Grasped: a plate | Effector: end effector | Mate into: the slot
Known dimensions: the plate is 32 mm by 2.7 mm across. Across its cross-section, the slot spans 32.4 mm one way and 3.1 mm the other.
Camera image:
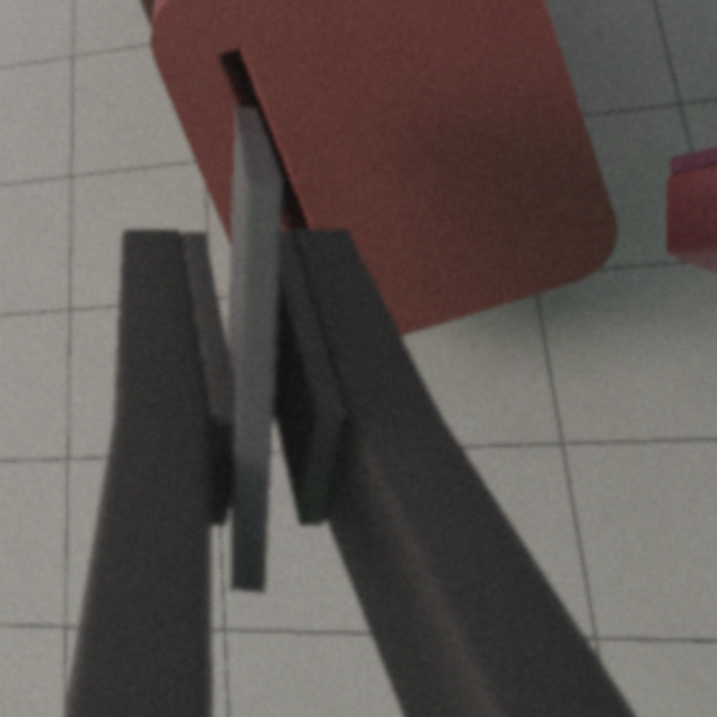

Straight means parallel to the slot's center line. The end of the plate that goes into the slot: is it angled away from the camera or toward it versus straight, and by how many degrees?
Away from the camera, 11°
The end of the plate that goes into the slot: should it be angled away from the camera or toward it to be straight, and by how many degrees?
Toward the camera, 11°
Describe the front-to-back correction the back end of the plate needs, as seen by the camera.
Leaning away from the camera
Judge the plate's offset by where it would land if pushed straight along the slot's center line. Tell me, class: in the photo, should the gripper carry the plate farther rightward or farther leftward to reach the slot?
It should carry it farther rightward.
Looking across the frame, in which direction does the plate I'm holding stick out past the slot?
To the left.
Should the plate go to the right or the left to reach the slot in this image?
The right
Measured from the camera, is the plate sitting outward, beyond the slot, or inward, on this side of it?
Outward
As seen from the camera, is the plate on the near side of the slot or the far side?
far
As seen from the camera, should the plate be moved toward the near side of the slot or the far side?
near
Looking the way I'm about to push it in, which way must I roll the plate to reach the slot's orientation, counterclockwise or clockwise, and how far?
Counterclockwise, 23°.
